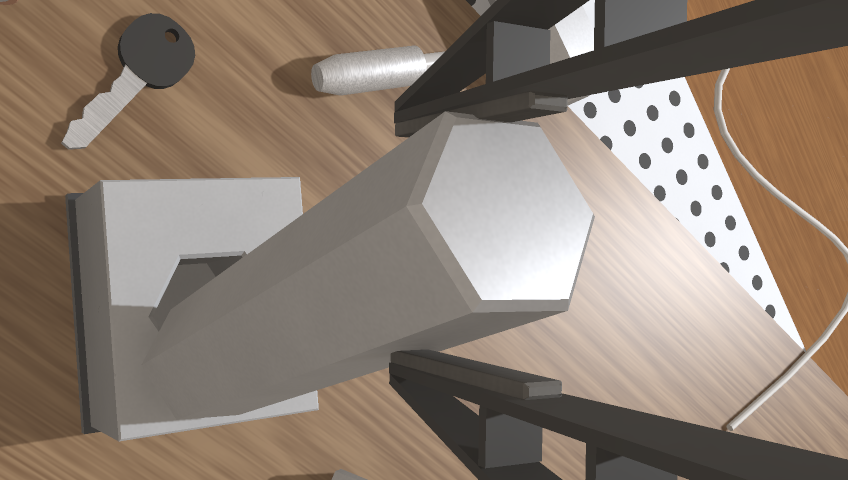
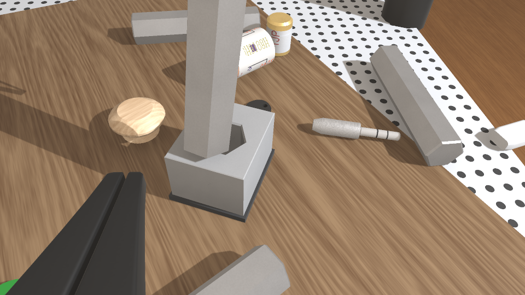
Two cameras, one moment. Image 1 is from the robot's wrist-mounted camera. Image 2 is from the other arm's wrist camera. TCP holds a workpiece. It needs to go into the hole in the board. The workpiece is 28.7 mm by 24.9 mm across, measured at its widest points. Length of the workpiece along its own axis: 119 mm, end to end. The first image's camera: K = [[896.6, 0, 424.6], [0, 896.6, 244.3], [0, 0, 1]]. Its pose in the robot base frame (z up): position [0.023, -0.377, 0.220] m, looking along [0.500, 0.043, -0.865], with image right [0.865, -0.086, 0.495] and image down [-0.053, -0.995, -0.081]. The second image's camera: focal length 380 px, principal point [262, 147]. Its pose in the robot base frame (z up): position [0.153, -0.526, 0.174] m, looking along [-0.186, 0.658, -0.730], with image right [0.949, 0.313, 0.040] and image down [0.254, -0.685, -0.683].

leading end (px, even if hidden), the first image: [203, 363]
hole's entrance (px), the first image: [216, 310]
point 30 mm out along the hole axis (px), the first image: [259, 308]
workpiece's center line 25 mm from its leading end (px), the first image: [241, 344]
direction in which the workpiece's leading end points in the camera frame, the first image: [-0.52, 0.26, 0.81]
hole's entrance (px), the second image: [221, 135]
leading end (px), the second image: [205, 144]
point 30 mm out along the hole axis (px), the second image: [219, 96]
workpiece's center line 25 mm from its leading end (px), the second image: [208, 107]
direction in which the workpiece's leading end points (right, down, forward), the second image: [-0.15, 0.78, 0.61]
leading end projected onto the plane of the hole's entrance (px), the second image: [206, 147]
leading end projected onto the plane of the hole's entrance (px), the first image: [200, 362]
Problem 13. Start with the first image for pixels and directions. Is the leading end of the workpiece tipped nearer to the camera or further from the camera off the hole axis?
nearer
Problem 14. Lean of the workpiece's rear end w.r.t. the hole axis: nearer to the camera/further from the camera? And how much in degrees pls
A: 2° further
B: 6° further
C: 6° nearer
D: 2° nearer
A
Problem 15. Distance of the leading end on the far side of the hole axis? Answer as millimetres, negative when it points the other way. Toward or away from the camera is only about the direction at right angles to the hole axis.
-3.2
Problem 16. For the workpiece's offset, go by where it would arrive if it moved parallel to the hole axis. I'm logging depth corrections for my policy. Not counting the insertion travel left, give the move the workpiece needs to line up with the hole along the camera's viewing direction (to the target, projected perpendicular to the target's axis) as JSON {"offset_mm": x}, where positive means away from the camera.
{"offset_mm": 3.2}
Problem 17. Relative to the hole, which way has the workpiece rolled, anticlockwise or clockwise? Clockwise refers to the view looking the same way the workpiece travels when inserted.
clockwise
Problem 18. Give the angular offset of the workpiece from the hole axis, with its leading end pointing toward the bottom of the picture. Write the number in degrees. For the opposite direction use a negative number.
11
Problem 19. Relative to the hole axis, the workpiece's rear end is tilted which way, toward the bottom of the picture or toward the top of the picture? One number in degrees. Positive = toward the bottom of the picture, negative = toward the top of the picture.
-11
